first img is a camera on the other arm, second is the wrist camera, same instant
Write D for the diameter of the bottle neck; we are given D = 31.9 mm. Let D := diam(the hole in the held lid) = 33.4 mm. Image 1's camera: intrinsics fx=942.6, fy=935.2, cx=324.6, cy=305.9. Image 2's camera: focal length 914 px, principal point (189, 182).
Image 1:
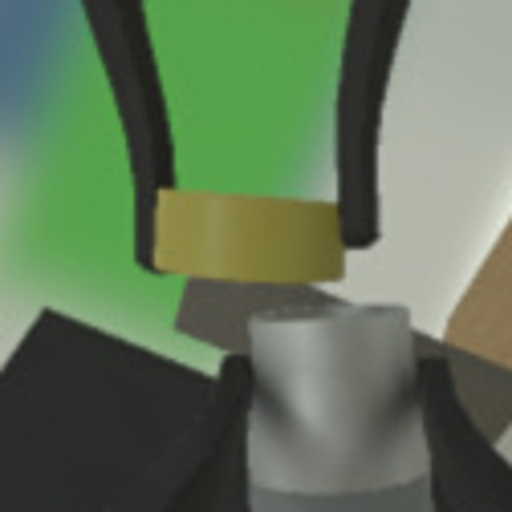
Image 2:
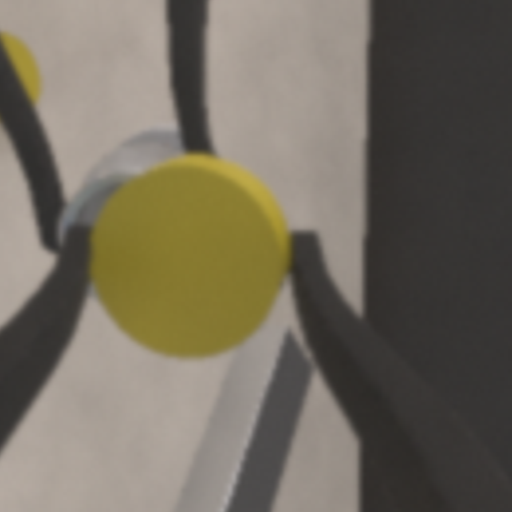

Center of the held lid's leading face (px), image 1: (250, 272)
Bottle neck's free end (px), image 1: (329, 311)
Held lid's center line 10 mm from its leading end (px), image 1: (253, 223)
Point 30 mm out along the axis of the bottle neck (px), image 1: (320, 160)
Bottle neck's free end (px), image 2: (129, 241)
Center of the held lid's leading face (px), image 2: (199, 246)
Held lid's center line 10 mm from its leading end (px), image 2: (189, 257)
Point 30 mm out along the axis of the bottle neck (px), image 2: (106, 276)
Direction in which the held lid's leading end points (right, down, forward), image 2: [0.22, -0.15, 0.96]
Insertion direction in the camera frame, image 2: [0.08, -0.15, 0.98]
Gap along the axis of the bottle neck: 8.6 mm
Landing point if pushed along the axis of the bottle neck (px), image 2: (202, 237)
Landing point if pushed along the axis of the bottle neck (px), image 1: (253, 313)
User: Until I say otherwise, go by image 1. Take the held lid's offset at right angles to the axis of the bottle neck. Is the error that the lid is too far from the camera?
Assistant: Yes
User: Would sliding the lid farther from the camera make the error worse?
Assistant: Yes
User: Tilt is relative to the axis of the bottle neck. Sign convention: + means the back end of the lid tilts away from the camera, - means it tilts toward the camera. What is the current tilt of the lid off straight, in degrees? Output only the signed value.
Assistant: -3.2
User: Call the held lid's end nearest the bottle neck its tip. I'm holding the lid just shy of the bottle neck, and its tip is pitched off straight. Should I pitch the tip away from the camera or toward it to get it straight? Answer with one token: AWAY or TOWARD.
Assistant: TOWARD
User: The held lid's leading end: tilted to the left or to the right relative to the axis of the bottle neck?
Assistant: Left
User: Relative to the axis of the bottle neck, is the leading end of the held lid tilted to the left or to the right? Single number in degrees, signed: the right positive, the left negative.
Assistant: -7.4
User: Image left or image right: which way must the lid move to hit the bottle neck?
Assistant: Image right
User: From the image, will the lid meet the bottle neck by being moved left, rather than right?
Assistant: No
